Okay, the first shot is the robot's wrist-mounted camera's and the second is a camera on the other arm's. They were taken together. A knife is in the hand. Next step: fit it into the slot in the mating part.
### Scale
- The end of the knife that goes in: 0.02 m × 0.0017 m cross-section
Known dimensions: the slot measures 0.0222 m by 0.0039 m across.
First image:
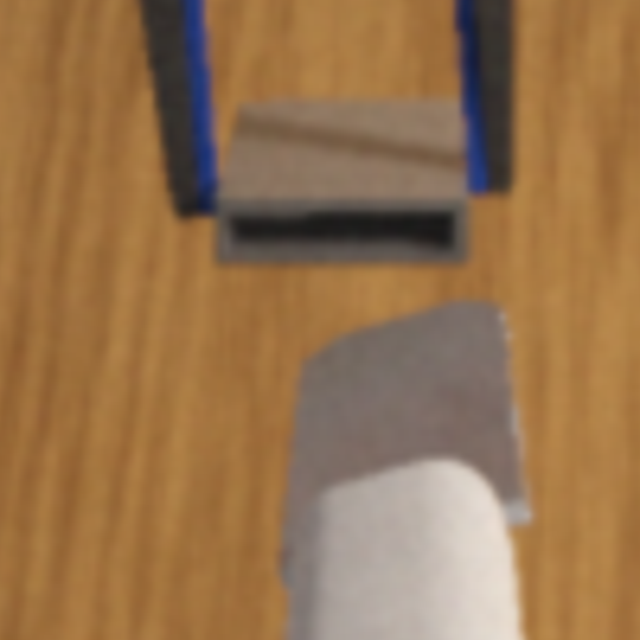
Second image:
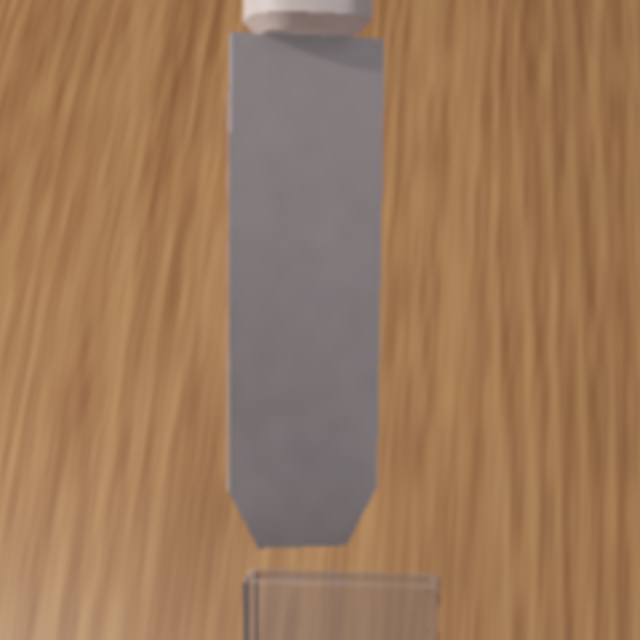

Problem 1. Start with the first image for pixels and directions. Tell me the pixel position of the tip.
[403, 320]
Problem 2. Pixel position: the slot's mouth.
[341, 232]
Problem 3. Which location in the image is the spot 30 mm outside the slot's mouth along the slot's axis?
[335, 309]
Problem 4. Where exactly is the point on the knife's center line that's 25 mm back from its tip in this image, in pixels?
[403, 391]
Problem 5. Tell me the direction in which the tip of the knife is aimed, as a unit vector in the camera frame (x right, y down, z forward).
[-0.01, -0.44, 0.90]
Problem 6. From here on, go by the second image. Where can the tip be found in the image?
[302, 546]
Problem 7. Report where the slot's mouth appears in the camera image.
[342, 576]
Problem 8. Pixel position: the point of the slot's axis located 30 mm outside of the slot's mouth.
[345, 341]
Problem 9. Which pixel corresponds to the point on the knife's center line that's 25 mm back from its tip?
[303, 360]
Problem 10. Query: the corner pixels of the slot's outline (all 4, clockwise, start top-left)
[258, 570], [429, 576], [428, 583], [254, 577]
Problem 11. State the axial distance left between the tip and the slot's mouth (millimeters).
2
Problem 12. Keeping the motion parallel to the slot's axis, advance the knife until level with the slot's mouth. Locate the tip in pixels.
[302, 560]
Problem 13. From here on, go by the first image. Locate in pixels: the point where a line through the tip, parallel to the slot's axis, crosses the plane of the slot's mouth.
[403, 315]
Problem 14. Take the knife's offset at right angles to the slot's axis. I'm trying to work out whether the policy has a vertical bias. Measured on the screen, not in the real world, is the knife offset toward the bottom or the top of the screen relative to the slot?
Bottom
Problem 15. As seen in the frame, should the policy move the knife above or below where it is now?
Above
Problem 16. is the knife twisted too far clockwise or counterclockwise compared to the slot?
counterclockwise
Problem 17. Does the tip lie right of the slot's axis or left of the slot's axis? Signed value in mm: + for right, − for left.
+6
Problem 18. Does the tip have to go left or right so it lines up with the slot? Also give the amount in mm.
6 mm left
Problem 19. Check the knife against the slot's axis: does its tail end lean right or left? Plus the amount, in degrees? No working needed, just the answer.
0.0°
